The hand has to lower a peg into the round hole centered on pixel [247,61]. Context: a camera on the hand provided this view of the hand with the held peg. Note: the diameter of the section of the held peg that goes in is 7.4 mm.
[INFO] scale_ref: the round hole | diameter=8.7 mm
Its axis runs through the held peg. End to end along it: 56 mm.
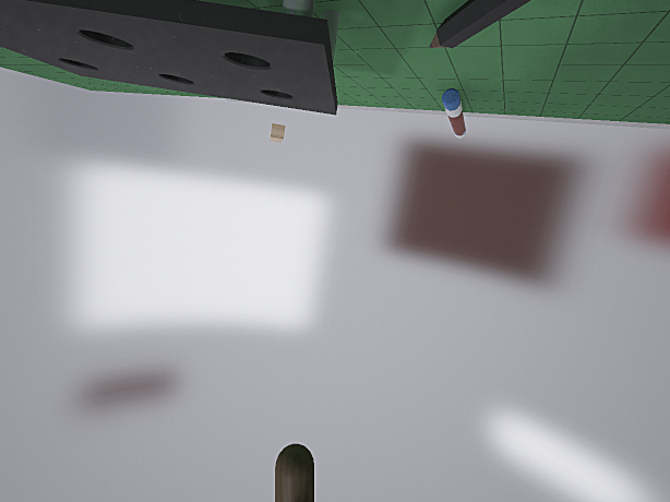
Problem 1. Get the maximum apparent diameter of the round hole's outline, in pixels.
47
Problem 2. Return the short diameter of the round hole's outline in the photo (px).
12
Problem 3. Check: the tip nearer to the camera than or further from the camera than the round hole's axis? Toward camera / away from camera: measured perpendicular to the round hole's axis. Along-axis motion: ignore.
nearer
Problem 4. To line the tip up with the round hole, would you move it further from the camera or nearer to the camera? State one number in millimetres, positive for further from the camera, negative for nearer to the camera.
17.4
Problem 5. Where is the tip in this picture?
(294, 447)
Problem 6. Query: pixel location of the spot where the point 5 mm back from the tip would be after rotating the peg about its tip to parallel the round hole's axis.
(291, 469)
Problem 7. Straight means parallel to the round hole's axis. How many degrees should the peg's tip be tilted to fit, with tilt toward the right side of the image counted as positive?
7°
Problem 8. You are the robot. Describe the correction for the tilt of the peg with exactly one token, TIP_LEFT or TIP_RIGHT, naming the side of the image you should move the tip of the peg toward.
TIP_RIGHT
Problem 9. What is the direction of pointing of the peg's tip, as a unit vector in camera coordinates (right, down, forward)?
[0.00, -1.00, 0.00]
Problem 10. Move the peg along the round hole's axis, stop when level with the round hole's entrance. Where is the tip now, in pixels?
(356, 52)
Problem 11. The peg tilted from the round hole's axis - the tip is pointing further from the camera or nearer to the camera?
further
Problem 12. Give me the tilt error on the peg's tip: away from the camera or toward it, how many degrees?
Away from the camera, 12°
